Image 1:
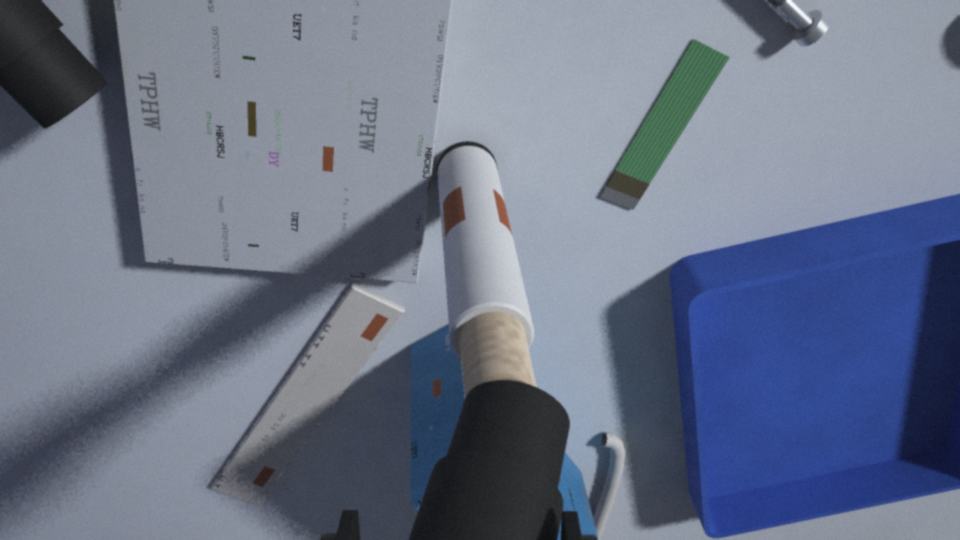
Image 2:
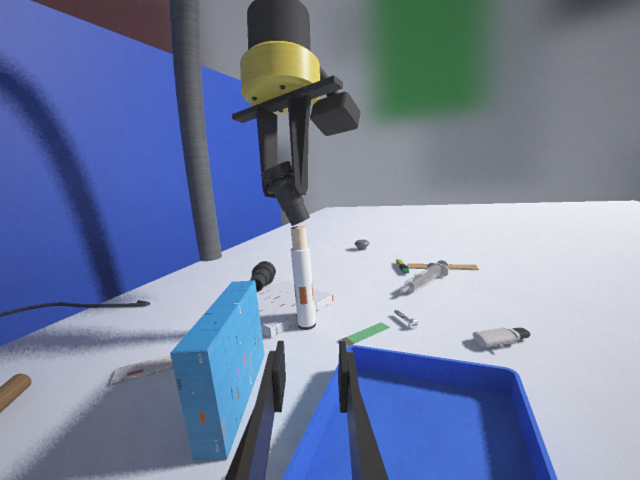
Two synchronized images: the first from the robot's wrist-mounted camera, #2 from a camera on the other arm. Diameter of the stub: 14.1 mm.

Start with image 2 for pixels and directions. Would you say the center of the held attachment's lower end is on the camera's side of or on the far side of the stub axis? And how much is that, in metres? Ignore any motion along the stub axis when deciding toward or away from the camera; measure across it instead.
0.0009 m to the far side
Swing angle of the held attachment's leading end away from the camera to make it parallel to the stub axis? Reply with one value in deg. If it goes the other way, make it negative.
5
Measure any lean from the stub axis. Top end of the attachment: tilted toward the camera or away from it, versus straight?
Away
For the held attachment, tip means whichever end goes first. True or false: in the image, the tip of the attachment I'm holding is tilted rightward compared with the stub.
True
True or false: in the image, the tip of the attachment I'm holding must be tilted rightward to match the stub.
False
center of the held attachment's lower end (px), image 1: (516, 414)
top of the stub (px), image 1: (502, 405)
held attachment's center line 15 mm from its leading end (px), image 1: (497, 486)
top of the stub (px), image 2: (297, 227)
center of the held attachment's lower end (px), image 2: (300, 221)
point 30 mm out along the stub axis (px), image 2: (294, 195)
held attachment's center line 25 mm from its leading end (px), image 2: (289, 197)
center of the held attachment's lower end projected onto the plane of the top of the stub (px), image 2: (301, 226)
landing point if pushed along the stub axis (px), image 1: (513, 394)
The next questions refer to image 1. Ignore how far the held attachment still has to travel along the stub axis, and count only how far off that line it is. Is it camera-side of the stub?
Yes.
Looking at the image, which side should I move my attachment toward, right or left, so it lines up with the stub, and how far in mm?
Left, 2.4 mm
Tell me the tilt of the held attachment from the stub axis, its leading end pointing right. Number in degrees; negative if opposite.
20
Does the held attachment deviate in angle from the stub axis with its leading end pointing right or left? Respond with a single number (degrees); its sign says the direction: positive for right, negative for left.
20
